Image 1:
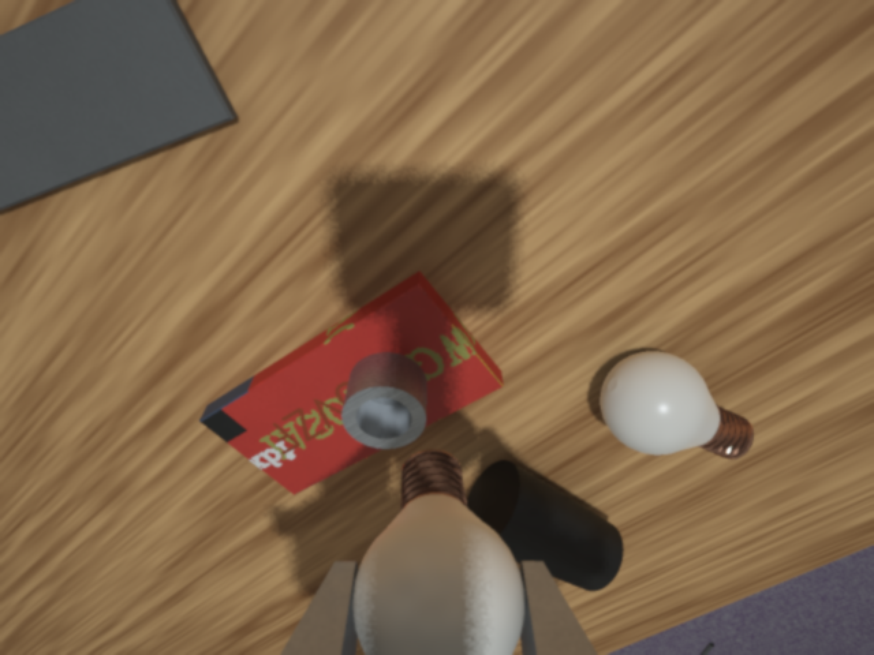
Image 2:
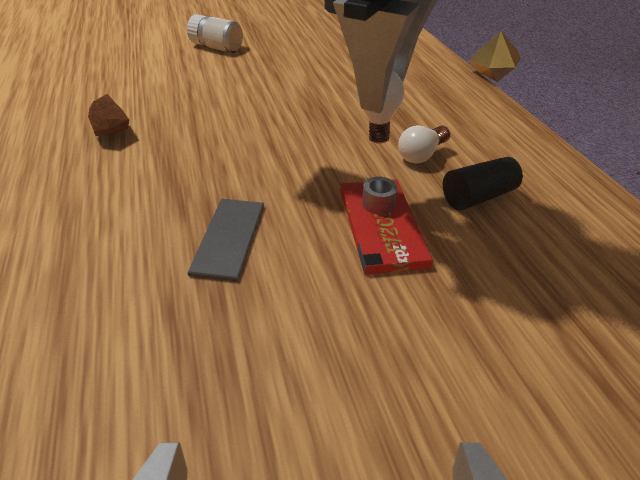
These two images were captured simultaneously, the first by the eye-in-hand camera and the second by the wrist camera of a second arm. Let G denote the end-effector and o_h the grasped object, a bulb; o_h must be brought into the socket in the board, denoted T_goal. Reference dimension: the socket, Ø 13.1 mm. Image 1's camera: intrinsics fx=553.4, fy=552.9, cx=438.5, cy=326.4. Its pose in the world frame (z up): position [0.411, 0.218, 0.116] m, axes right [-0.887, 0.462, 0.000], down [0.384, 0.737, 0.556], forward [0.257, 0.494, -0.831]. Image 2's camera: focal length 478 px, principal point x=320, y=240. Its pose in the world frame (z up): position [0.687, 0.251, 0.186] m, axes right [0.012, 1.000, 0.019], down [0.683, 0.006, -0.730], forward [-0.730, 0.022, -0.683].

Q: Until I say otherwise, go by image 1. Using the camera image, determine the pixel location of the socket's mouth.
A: x=383, y=418
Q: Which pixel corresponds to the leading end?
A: x=431, y=471
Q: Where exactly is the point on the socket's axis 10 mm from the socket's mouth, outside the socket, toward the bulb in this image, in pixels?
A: x=380, y=450
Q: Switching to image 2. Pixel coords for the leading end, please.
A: x=379, y=139
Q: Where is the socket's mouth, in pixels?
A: x=380, y=186
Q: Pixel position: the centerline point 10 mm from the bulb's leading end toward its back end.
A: x=379, y=122
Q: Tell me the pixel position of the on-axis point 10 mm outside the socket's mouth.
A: x=382, y=172
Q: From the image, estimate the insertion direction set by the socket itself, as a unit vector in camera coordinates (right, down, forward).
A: [-0.02, 0.73, 0.68]
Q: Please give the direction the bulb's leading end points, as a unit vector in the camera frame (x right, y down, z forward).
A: [0.05, 0.79, 0.61]
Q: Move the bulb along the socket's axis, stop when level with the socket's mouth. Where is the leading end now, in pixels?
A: x=375, y=172
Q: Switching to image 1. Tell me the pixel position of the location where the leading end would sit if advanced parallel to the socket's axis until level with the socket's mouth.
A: x=432, y=393
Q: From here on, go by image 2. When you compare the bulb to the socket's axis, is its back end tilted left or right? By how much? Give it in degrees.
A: left, 5 deg
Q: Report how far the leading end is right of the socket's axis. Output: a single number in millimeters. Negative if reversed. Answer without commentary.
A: -4
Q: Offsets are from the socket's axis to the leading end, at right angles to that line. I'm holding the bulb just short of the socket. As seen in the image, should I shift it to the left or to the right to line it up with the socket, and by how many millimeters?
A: To the right, 4 mm
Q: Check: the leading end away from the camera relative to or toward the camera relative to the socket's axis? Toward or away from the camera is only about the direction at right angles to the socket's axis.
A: away
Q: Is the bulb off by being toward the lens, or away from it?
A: Away from the lens, 13 mm.
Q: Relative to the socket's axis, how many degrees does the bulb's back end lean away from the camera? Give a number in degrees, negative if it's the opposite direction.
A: +5
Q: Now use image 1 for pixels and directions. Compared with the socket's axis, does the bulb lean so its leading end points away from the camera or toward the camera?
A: away
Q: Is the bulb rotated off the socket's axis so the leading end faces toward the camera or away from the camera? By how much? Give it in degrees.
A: away, 6 deg
